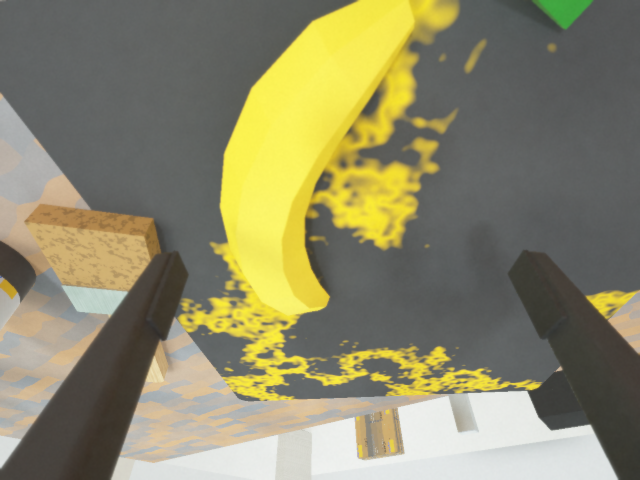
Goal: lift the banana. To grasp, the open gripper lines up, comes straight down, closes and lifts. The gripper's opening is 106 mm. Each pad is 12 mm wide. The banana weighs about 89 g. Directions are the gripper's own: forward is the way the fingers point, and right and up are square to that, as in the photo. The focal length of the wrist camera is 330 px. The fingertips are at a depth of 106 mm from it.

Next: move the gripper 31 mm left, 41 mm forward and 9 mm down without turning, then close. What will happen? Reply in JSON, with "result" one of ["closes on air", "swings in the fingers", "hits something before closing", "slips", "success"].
{"result": "success"}

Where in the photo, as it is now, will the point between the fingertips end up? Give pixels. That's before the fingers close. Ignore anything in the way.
[268, 202]

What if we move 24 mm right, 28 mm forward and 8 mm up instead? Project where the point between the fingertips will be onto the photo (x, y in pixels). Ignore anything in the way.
[413, 188]

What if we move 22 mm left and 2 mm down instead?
[282, 265]

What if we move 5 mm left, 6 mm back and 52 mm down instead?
[330, 353]

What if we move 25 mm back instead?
[355, 334]
